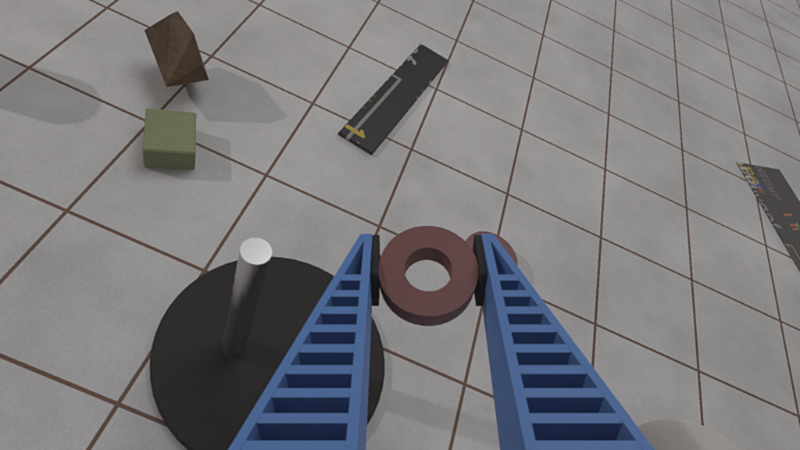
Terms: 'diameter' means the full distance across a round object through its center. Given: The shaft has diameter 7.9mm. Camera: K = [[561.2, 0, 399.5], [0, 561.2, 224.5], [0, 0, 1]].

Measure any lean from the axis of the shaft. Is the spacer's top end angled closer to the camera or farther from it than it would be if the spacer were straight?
It's angled closer to the camera.

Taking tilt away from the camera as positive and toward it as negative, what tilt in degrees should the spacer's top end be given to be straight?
+12.1°

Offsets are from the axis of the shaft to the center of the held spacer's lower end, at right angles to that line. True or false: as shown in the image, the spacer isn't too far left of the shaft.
True

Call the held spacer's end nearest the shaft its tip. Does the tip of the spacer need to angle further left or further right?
Further left
